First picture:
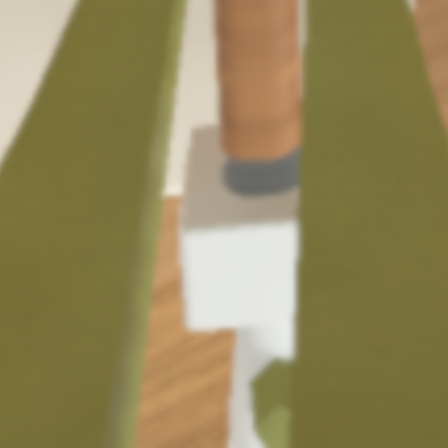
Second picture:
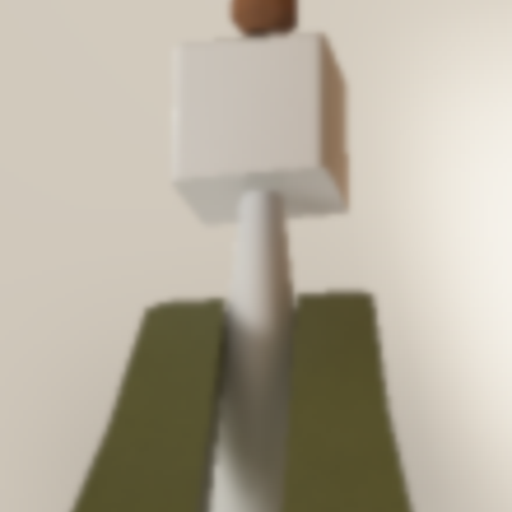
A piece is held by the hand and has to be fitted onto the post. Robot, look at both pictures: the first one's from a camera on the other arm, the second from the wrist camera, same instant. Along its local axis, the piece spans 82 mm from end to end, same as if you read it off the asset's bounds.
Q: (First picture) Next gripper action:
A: It's lined up and straight, so slide it straight on.
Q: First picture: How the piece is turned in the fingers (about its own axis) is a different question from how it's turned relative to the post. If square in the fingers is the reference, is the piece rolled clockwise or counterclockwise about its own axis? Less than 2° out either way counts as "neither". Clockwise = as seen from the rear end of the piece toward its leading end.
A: counterclockwise
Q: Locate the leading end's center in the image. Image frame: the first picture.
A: (264, 170)
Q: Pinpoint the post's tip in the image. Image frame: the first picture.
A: (261, 148)
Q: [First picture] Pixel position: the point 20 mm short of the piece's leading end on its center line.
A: (271, 346)
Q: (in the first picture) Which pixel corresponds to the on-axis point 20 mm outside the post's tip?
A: (268, 325)
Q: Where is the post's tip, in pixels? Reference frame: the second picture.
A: (264, 36)
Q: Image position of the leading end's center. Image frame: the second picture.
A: (264, 64)
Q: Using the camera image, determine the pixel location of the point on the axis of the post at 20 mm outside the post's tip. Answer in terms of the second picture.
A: (261, 287)
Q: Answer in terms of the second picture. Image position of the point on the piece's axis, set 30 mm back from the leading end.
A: (260, 459)
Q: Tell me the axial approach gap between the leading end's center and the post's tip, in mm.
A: 2.4 mm
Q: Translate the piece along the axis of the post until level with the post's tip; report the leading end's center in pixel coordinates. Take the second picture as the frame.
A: (264, 35)
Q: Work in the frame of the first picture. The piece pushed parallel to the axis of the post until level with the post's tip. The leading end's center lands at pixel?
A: (263, 148)
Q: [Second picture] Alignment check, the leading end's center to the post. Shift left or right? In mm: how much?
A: 0.0 mm
